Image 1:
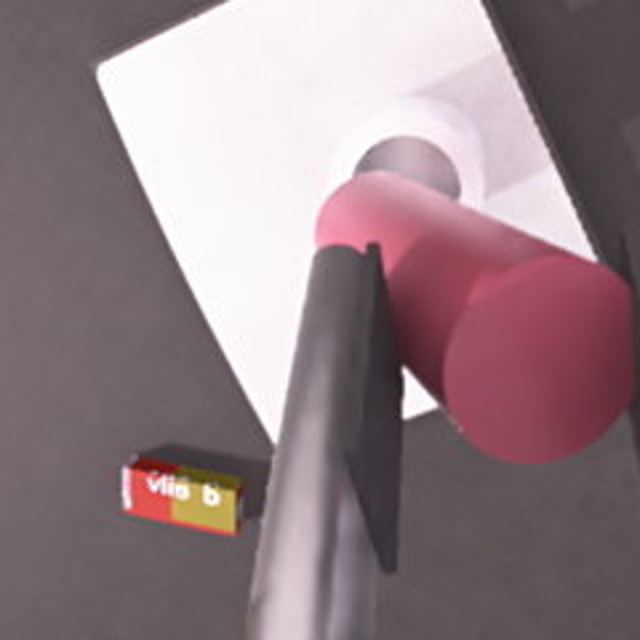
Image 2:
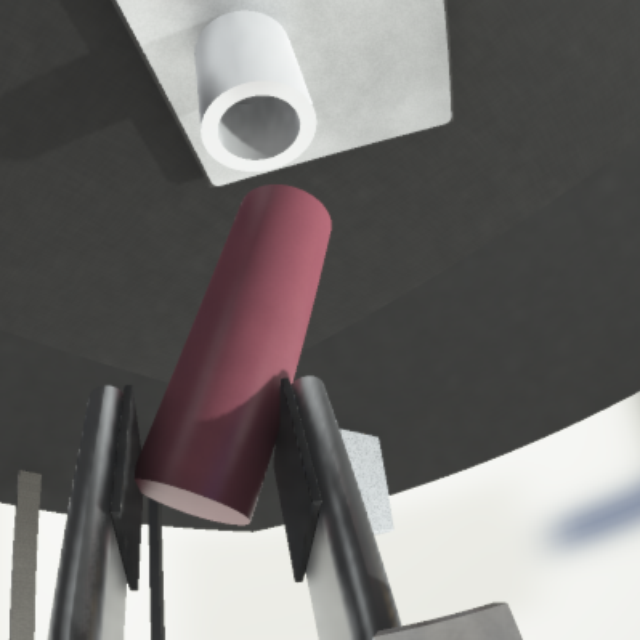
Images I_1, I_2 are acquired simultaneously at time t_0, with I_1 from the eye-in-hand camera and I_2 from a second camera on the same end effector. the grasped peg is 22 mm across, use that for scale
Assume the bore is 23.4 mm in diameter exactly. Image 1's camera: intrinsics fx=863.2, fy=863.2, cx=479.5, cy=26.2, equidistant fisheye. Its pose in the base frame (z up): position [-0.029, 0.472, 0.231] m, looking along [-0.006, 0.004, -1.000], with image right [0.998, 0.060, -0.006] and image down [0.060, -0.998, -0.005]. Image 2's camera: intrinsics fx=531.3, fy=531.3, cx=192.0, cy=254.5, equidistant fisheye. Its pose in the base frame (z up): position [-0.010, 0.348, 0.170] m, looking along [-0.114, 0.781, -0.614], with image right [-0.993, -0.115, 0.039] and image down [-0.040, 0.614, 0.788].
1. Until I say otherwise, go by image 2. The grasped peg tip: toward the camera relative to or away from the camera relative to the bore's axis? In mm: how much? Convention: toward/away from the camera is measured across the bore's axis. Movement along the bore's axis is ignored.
toward, 0.8 mm

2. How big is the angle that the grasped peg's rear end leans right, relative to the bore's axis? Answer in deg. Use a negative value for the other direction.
-20.9

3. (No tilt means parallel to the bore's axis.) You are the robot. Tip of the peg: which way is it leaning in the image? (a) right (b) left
a
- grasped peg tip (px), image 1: (377, 235)
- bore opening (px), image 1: (405, 190)
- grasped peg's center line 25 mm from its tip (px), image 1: (420, 268)
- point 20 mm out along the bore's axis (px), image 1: (395, 209)
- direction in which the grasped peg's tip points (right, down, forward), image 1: [-0.36, 0.04, 0.93]
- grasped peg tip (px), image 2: (285, 219)
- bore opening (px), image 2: (259, 129)
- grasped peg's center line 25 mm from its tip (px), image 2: (257, 306)
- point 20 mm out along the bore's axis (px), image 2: (269, 178)
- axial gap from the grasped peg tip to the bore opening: 35.0 mm
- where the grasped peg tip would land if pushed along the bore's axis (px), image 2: (265, 125)
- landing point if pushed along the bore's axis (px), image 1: (397, 196)

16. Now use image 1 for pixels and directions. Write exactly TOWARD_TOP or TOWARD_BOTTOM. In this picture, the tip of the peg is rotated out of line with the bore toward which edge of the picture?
TOWARD_BOTTOM

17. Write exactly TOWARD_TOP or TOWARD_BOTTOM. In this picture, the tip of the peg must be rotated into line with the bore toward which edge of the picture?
TOWARD_TOP
